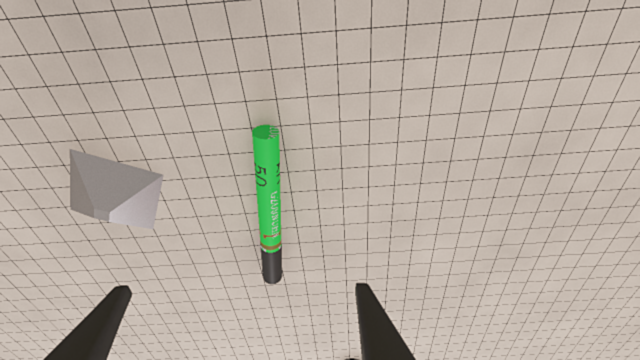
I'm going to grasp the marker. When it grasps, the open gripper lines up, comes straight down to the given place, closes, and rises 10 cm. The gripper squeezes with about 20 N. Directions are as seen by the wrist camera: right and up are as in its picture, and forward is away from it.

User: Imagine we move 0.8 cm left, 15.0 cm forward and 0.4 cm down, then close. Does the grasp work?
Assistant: Yes

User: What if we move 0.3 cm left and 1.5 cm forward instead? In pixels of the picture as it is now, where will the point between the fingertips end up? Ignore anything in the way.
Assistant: (243, 277)

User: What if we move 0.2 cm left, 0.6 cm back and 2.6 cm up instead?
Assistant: (233, 216)

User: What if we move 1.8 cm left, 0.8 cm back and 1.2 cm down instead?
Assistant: (184, 332)

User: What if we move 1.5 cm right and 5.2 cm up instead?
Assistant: (286, 137)

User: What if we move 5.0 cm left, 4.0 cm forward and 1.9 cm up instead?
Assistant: (152, 222)

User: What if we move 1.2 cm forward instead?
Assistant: (250, 279)
